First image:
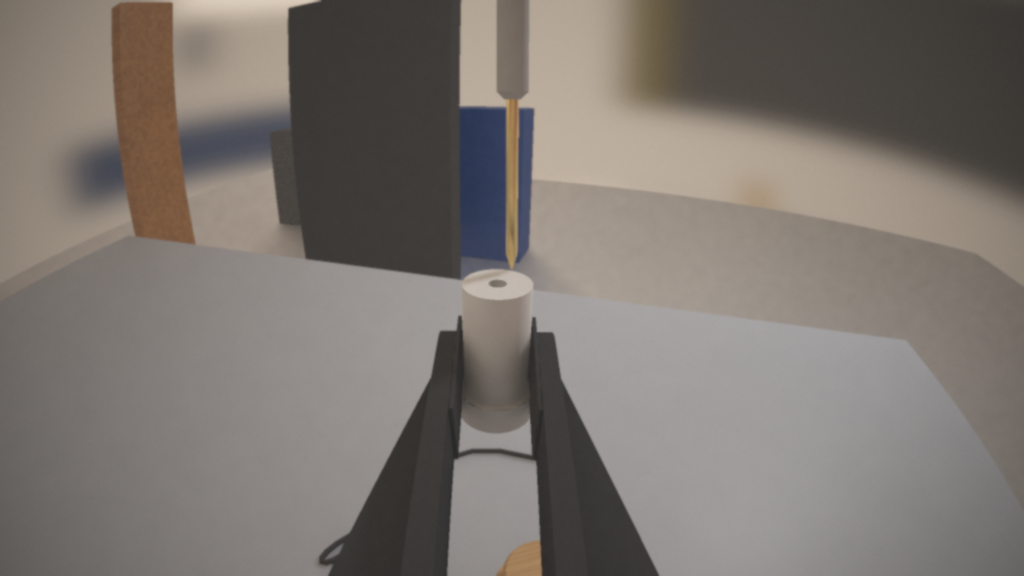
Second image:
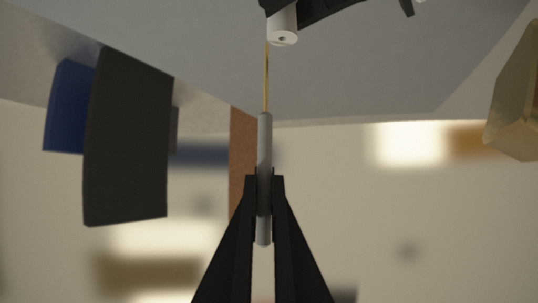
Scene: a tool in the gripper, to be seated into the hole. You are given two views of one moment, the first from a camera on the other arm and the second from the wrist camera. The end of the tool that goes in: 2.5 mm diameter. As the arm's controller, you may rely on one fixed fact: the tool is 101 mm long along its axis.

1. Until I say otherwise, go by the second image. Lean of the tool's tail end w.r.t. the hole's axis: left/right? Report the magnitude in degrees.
left, 0.7°
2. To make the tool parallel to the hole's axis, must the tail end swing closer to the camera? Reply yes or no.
yes
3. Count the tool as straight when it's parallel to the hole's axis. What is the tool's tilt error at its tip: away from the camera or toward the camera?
The tip is off by 2.2° toward the camera.
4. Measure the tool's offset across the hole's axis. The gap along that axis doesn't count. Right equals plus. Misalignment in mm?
-8 mm
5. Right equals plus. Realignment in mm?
8 mm
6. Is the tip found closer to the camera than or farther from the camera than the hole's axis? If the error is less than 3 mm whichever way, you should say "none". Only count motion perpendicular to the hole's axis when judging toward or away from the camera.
none
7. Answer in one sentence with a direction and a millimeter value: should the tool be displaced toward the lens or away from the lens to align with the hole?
It should be displaced 2 mm toward the lens.
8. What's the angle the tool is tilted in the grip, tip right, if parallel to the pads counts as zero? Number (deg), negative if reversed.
0.0
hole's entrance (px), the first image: (497, 283)
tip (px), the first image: (511, 269)
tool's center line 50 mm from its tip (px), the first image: (512, 43)
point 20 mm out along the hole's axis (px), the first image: (499, 192)
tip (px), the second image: (266, 41)
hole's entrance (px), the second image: (282, 38)
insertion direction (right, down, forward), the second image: [0.00, -0.99, 0.11]
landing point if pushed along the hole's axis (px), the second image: (266, 40)
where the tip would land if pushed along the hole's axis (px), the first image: (511, 269)
